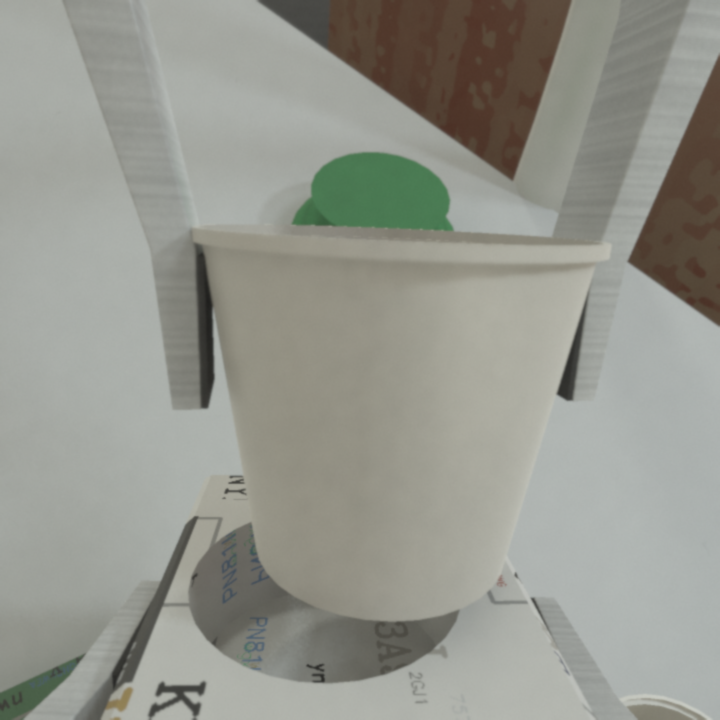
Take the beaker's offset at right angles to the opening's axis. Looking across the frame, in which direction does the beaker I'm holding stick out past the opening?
To the right.
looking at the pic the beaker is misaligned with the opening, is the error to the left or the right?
to the right
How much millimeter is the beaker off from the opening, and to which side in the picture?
9.6 mm to the right
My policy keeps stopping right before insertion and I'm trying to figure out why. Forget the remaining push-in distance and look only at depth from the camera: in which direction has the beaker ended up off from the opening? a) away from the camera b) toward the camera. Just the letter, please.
a
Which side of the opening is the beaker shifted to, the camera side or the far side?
The far side, 2.8 mm.
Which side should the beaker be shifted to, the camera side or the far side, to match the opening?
The camera side, 2.8 mm.
